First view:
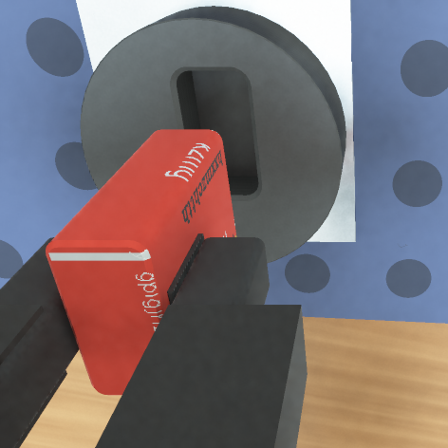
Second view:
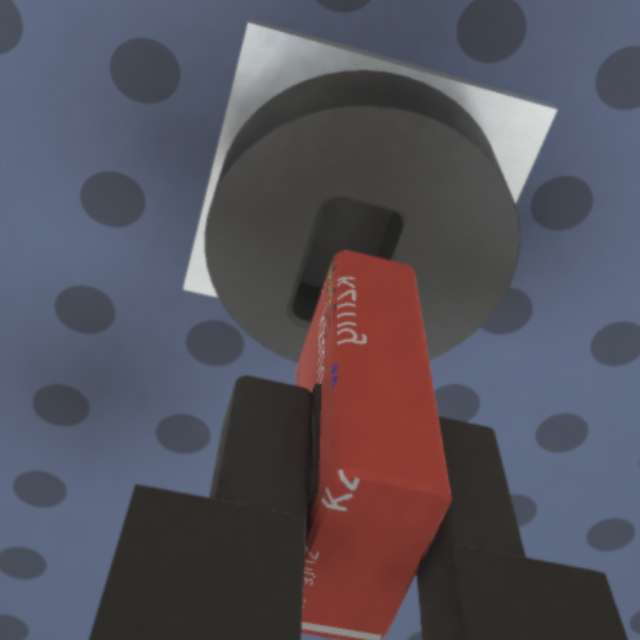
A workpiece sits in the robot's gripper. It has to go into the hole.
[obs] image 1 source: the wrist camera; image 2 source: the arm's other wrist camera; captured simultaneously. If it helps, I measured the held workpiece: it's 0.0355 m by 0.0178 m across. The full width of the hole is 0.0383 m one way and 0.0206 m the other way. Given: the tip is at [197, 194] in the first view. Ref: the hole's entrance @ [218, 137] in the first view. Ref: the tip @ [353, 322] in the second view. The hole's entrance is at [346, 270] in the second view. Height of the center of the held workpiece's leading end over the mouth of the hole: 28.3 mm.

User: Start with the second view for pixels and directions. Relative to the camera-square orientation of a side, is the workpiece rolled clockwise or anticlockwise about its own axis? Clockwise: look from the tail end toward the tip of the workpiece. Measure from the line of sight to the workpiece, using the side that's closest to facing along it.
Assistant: Clockwise
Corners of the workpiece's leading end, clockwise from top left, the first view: [154, 132], [218, 132], [236, 249], [179, 249]
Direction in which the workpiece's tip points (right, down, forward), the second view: [-0.03, -0.42, 0.91]
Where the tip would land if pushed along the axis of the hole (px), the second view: [351, 251]
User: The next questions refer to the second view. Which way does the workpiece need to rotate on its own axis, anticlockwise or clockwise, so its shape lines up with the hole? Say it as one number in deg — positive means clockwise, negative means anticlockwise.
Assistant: 0.0
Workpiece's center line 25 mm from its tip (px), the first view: [170, 239]
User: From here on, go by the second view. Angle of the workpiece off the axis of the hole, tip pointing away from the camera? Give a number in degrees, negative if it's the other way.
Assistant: 1.3
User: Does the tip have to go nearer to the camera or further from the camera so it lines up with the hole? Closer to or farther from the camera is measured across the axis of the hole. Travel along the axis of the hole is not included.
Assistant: Further
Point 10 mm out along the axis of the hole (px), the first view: [209, 149]
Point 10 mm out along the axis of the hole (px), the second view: [346, 294]
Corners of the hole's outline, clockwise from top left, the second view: [327, 197], [408, 217], [363, 337], [288, 320]
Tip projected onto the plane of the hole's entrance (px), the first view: [222, 157]
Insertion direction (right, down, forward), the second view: [-0.03, -0.44, 0.90]
